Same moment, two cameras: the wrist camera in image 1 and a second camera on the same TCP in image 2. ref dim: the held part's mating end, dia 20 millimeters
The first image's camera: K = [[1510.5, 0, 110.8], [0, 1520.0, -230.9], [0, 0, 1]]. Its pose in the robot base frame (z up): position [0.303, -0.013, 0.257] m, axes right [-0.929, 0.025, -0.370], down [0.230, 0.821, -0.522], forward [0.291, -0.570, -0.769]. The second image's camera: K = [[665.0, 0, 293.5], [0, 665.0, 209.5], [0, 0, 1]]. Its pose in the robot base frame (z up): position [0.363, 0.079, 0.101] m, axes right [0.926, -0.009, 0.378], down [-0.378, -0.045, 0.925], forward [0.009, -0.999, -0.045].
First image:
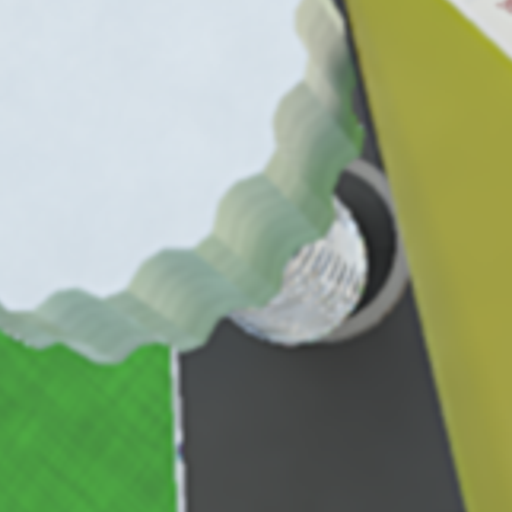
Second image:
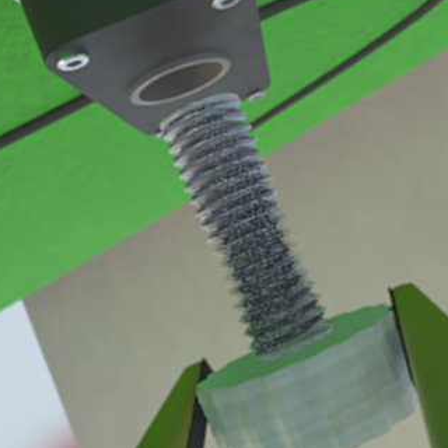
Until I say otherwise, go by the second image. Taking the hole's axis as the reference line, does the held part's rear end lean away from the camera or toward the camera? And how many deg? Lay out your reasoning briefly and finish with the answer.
If it were straight, the held part would be seen about 77° from end-on
It's seen about 76° from end-on
Its rear end leans 77 - 76 = 1° toward the camera, so its tip points away from the camera
=> 1° toward
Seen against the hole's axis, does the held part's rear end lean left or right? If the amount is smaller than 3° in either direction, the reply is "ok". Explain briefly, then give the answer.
Tip at (198, 109)
50 mm back along its center line: (281, 312)
If it were straight, that would be at (280, 313)
The difference has a component of 1.0 px right
At about 4.44 px/mm, that's 1.0 / 4.44 = 0.2 mm
Its rear end leans asin(0.2 / 50) = 0° that way
=> ok
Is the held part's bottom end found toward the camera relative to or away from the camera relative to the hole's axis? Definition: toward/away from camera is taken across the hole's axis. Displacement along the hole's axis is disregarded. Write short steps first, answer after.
The second image: tip at (198, 109), hole at (181, 82)
The first image: tip at (293, 266), hole at (320, 242)
Let g be the gap along the axis, d the offset away from the second image's camera, and s the offset to the right in the second image
s ≈ 1.3 mm
In the second image it looks 7.0 mm out along the axis: 0.96 g + 0.28 d = 7.0
In the first image it looks -4.6 mm across the axis (right is positive): 0.66 d - 0.75 s = -4.6
Solving: g = 8.9 mm, d = -5.5 mm
=> Toward
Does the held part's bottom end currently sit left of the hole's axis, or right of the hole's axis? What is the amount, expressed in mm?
1.3 mm right
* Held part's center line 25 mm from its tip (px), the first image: (233, 208)
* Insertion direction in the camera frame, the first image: [0.37, 0.52, 0.77]
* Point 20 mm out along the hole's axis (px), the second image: (212, 160)
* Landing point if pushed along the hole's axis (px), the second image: (184, 74)
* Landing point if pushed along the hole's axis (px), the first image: (311, 284)
